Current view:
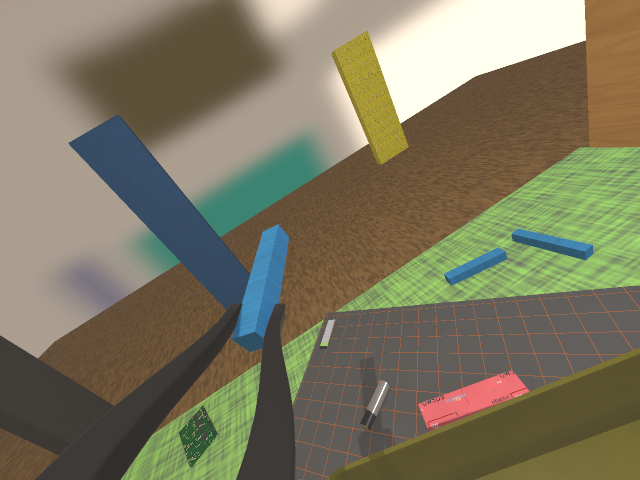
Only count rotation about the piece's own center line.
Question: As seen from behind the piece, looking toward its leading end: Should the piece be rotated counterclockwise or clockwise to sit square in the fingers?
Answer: Clockwise

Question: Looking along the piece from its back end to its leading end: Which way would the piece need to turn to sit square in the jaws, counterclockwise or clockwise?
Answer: Clockwise

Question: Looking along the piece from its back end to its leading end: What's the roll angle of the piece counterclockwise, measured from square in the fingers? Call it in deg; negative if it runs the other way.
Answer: +29

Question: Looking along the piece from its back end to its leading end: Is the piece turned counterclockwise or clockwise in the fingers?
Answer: Counterclockwise
